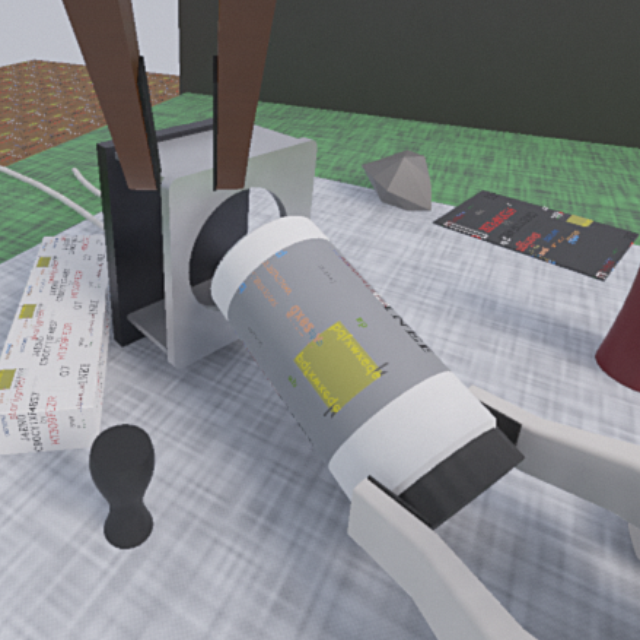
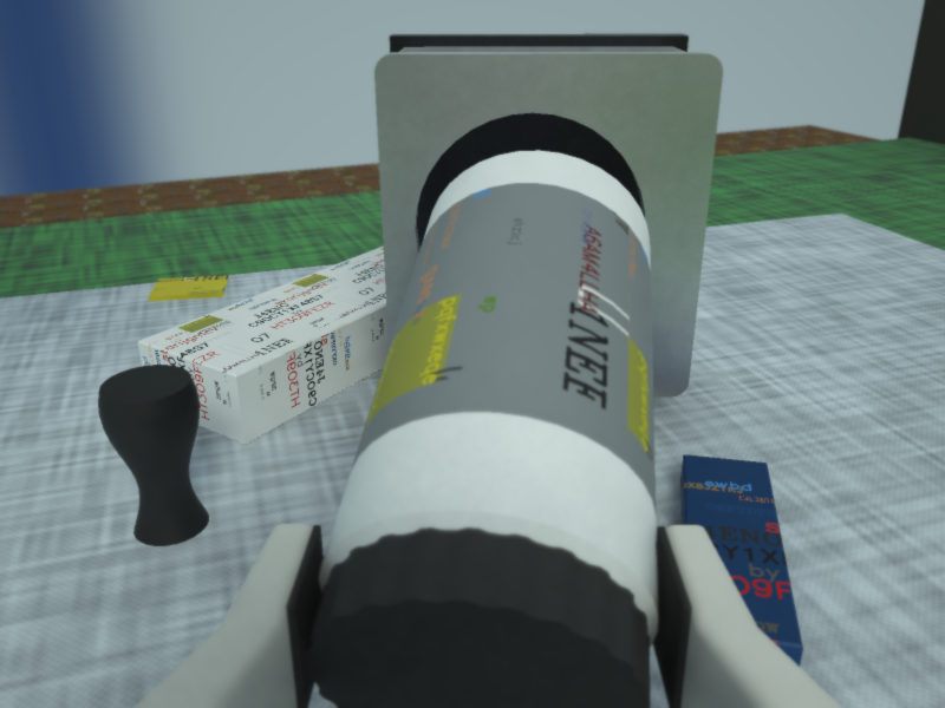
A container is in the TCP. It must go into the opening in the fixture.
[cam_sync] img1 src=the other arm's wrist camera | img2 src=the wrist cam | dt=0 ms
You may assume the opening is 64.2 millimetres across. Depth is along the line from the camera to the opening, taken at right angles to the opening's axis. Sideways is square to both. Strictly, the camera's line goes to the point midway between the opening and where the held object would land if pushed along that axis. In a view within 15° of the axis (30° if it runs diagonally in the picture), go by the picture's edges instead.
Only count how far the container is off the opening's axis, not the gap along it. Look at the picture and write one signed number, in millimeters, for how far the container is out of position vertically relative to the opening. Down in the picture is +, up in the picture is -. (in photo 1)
-0.9 mm

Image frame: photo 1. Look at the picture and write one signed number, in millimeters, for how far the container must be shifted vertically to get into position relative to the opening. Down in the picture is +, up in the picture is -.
+0.9 mm

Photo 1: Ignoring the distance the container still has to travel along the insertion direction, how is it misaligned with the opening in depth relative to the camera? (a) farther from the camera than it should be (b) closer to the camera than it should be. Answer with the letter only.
a

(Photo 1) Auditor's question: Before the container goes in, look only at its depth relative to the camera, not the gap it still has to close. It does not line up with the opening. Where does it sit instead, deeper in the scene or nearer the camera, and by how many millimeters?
Deeper in the scene, 1.1 mm

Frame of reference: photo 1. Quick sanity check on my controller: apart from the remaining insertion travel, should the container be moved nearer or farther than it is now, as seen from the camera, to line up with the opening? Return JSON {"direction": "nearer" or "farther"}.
{"direction": "nearer"}

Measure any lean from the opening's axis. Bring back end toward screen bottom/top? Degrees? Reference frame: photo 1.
Toward screen top, 19°

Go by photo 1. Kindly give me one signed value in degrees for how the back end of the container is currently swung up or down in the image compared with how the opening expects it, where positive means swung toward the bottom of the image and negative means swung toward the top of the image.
+19°
